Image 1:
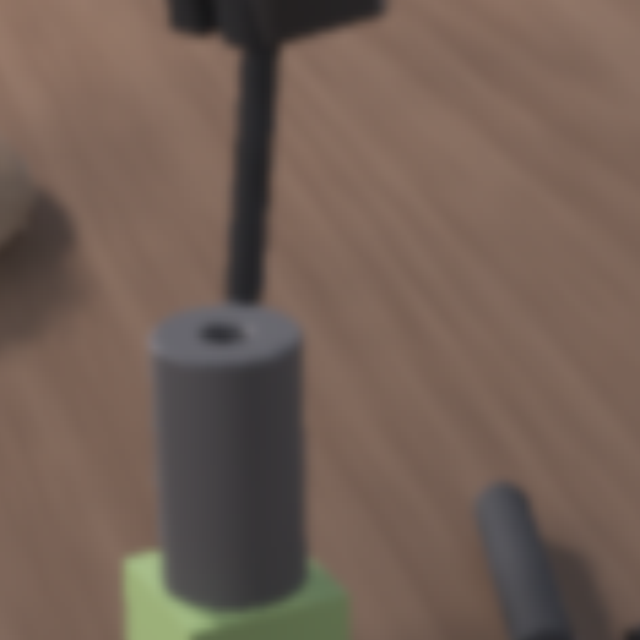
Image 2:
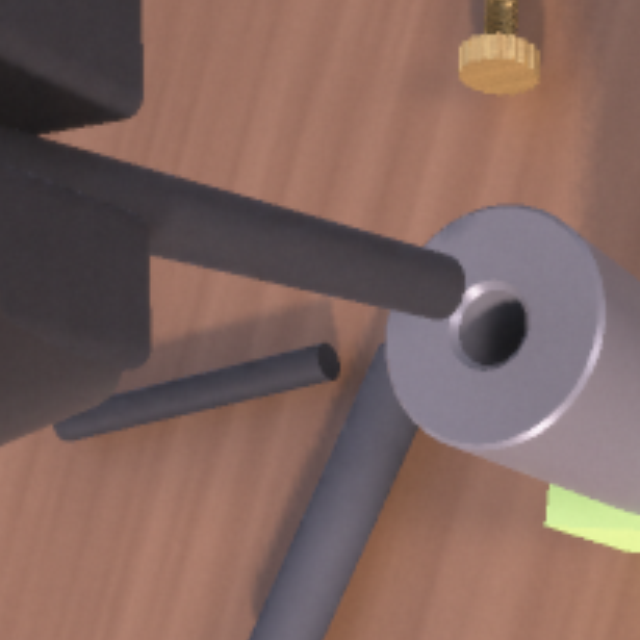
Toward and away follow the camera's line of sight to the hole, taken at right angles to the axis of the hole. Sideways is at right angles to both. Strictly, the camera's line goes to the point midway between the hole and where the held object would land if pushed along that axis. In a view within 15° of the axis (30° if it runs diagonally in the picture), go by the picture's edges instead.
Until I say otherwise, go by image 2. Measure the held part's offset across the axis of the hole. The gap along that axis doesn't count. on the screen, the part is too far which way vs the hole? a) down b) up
b

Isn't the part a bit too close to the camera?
No

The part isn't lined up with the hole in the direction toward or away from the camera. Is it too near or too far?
Too far

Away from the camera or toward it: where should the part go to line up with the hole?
Toward it

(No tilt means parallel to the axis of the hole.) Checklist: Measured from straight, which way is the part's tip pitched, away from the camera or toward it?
The tip is pitched 5° toward the camera.

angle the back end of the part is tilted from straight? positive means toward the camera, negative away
-5°

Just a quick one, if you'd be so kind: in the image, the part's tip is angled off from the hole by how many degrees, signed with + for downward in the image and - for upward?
-10°

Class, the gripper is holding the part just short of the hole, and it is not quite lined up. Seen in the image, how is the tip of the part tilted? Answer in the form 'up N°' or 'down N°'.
up 10°

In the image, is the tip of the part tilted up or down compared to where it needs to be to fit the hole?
up
